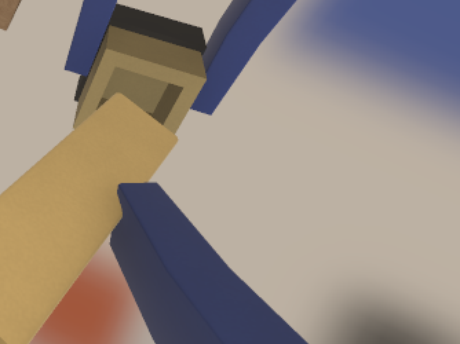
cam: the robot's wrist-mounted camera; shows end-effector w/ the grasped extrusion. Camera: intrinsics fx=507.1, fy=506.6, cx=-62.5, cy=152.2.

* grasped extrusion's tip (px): (125, 139)
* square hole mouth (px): (135, 105)
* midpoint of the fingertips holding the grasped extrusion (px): (24, 218)
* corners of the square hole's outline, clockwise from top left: (115, 66), (183, 87), (153, 142), (90, 121)
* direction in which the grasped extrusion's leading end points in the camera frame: [0.61, -0.41, 0.68]
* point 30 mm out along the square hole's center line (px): (133, 155)
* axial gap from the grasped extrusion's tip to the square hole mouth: 33 mm
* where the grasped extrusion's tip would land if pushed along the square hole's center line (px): (128, 86)
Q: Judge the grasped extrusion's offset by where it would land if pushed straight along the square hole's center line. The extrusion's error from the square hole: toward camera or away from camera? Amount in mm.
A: Toward camera, 7 mm.
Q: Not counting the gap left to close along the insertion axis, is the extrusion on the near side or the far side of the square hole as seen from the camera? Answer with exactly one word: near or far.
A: near
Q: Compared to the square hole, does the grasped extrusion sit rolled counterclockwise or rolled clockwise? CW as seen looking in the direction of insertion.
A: clockwise
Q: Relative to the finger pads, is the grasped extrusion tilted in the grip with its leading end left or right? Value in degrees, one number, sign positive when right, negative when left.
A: 36.9
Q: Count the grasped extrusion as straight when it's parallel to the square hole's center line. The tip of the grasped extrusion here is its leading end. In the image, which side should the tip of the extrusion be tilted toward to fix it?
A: Left
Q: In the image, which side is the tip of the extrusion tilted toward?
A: Right
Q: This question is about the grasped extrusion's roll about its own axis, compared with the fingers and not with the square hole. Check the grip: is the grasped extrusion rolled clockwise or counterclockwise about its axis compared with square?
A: clockwise
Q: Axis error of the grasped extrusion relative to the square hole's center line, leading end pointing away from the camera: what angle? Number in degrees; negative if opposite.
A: 6.8
